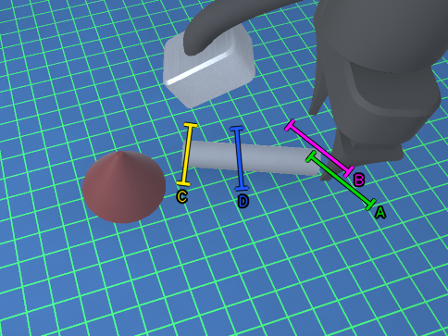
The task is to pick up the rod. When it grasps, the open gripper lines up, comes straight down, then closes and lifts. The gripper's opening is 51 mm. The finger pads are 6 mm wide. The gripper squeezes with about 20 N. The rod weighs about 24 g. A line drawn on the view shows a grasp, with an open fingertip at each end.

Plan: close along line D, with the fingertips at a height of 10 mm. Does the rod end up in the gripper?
Yes
